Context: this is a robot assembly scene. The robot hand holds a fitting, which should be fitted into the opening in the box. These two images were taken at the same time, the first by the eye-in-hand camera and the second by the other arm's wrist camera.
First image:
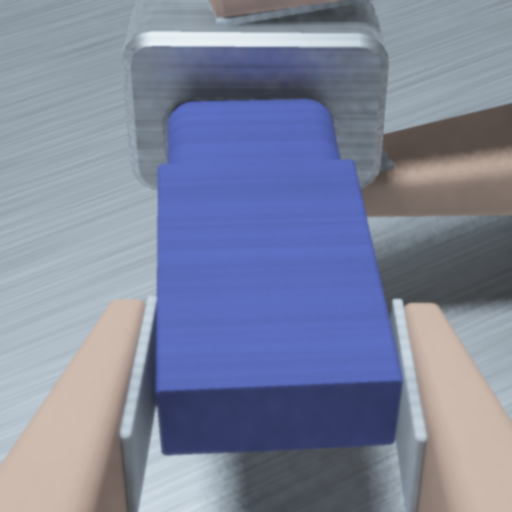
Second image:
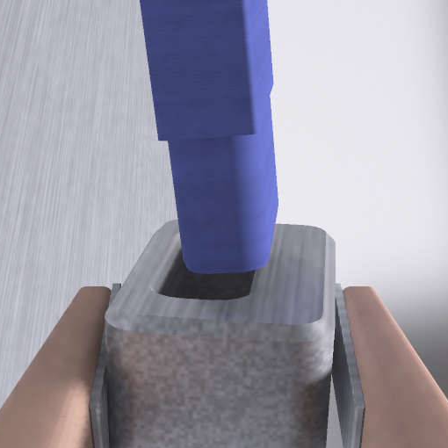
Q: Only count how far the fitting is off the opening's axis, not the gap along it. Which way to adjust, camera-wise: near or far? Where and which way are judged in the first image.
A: Far.

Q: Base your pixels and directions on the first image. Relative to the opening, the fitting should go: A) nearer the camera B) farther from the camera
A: B

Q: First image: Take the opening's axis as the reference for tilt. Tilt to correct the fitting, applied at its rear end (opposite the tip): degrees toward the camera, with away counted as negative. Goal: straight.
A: 6.7°

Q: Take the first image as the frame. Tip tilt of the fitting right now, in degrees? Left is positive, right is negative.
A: +3.0°

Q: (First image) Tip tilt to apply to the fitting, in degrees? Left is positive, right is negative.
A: -3.0°

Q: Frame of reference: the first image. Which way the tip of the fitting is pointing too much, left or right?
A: It points too much to the left.
